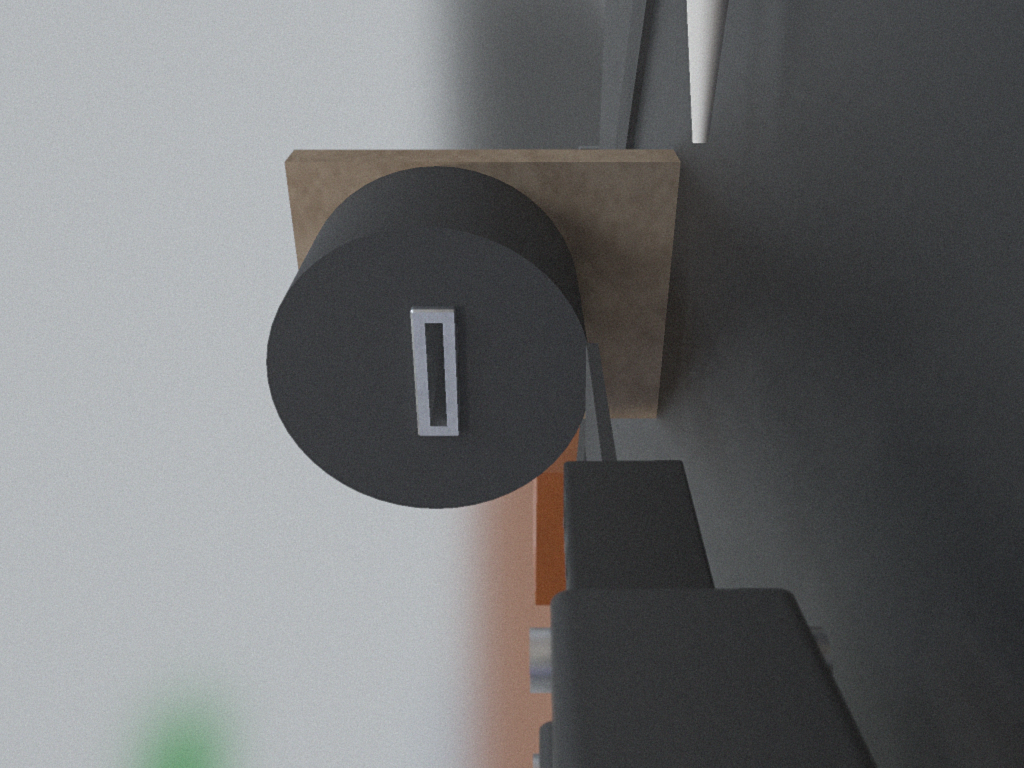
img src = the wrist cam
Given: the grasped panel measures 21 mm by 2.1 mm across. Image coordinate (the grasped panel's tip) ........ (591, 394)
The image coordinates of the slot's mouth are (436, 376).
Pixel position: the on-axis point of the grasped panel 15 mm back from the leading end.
(596, 437)
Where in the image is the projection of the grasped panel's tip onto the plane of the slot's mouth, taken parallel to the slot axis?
(589, 381)
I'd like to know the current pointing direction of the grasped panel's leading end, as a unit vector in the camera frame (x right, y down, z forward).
[0.02, -0.46, 0.89]
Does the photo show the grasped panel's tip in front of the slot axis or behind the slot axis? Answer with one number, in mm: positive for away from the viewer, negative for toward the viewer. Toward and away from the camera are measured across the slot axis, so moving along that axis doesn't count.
1
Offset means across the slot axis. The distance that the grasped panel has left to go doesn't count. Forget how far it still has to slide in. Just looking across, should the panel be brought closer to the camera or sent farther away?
closer
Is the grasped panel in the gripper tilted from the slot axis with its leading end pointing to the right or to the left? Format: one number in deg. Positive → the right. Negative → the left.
1
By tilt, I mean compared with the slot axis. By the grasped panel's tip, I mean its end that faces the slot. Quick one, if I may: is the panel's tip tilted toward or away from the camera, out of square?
Away
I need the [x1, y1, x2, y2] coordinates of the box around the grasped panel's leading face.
[584, 342, 598, 444]
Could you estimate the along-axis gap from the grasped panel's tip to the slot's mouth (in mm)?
5
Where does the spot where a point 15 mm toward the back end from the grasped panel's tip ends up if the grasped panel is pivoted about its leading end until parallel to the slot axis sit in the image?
(598, 441)
